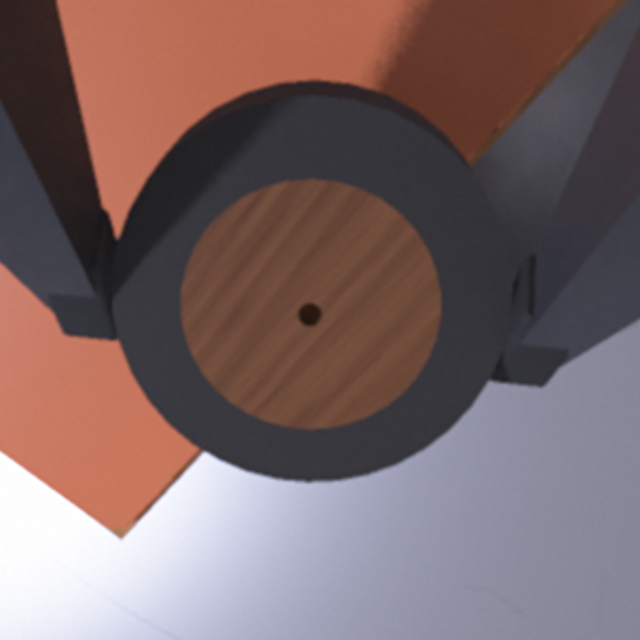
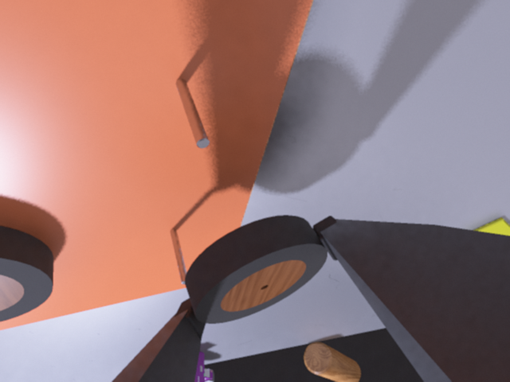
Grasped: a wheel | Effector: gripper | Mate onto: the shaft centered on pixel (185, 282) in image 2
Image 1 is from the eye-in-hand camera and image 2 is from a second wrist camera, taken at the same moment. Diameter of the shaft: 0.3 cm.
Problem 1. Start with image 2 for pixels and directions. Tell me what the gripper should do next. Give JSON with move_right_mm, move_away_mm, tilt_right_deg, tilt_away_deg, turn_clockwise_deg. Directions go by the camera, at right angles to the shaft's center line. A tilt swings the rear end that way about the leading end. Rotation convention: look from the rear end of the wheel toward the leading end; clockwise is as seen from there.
{"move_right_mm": -26.9, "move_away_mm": 9.1, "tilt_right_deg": -5, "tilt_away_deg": 0, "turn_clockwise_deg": 0}
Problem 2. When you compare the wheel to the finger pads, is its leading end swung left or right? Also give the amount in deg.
left, 1 degree
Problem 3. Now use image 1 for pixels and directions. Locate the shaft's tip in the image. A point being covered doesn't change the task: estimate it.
(123, 246)
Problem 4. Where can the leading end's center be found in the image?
(311, 281)
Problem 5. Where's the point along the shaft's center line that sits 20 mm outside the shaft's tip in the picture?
(79, 288)
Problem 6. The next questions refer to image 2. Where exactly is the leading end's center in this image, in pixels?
(250, 257)
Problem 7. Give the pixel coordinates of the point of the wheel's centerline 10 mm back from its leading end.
(261, 280)
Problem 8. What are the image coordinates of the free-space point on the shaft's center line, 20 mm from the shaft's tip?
(196, 332)
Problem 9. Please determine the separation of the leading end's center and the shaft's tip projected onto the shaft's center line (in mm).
2.7 mm
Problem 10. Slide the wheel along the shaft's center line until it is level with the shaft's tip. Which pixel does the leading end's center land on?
(248, 251)
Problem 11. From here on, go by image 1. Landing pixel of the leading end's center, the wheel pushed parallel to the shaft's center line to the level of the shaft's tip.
(313, 275)
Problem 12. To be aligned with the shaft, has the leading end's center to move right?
no
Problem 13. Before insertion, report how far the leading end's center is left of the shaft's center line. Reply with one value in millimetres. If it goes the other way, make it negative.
-28.2
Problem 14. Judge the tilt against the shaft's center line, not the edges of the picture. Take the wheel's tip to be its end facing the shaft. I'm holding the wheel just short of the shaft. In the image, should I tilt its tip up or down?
Down
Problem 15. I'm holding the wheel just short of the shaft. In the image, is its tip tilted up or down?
Up
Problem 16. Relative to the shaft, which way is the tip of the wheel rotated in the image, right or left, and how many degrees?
Left, 5 degrees
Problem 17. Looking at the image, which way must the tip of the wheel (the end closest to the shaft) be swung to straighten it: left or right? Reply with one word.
right
